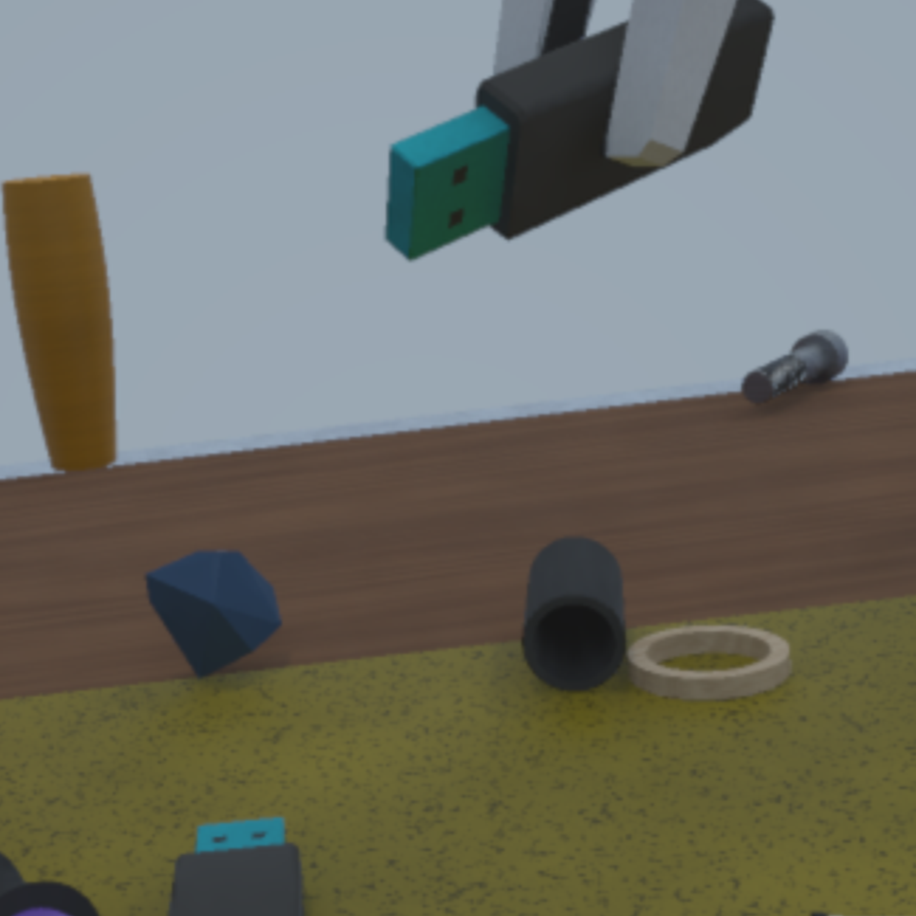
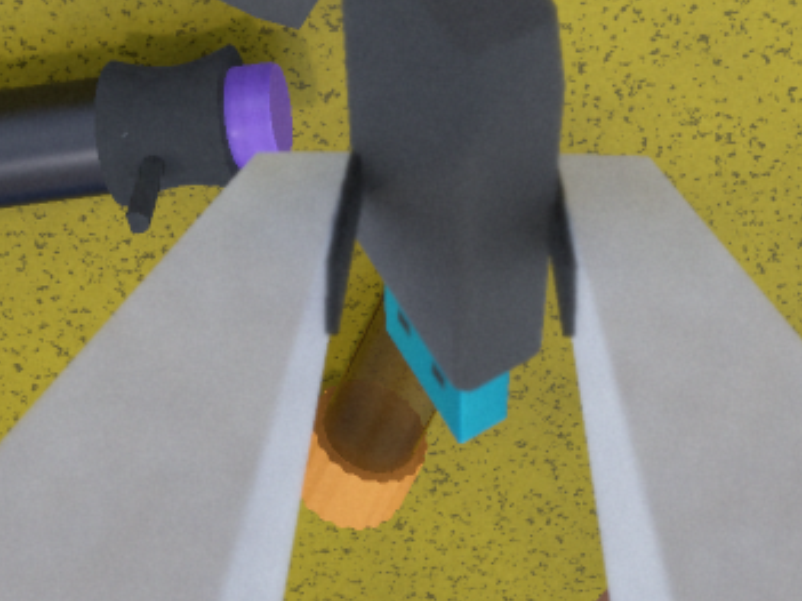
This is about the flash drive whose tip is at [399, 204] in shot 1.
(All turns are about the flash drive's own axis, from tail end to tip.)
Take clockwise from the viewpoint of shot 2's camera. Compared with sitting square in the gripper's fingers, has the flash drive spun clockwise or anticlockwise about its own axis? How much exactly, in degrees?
32° anticlockwise
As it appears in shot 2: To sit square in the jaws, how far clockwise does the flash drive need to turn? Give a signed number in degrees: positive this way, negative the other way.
32
